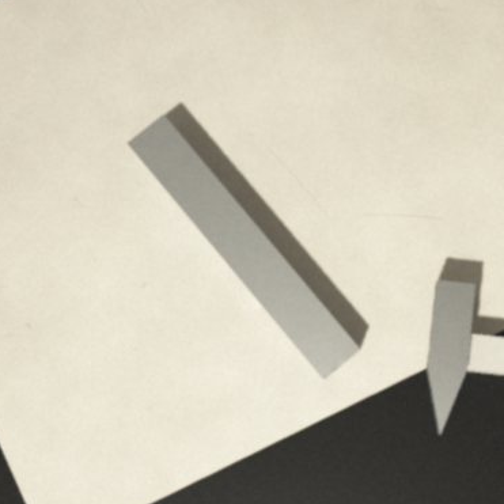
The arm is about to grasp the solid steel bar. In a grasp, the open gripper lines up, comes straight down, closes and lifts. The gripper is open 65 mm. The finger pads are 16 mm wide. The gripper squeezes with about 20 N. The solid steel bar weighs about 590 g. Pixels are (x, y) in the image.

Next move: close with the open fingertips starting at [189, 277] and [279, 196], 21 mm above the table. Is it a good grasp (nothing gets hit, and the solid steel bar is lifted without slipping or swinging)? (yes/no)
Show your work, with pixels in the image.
Way in: clear.
Between the pads: nothing. They close 4 mm short of it.
Answer: no
